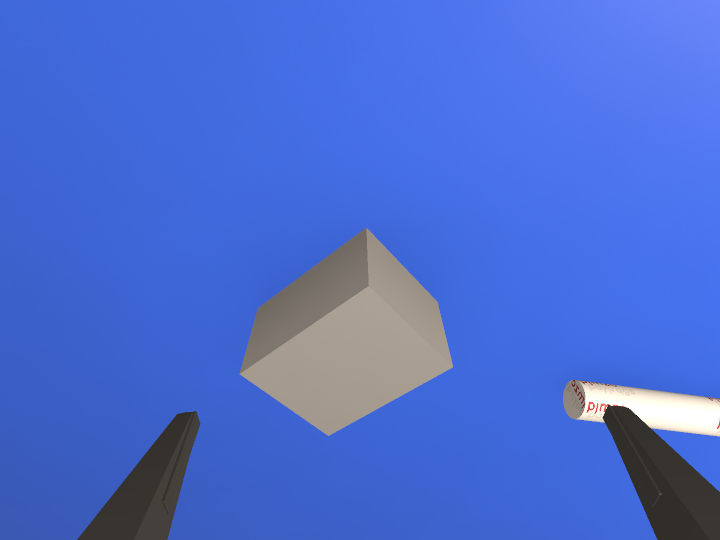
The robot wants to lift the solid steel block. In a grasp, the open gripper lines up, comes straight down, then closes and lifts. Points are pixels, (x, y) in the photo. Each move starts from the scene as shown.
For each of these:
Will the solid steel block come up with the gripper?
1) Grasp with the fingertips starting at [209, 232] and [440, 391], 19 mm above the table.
Yes.
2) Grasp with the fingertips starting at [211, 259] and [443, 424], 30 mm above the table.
Yes.
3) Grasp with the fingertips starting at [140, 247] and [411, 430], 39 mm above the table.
No.
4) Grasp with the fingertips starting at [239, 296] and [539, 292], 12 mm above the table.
No.
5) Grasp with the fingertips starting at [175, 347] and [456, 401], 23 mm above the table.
No.
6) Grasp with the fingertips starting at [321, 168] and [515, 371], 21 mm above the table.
No.
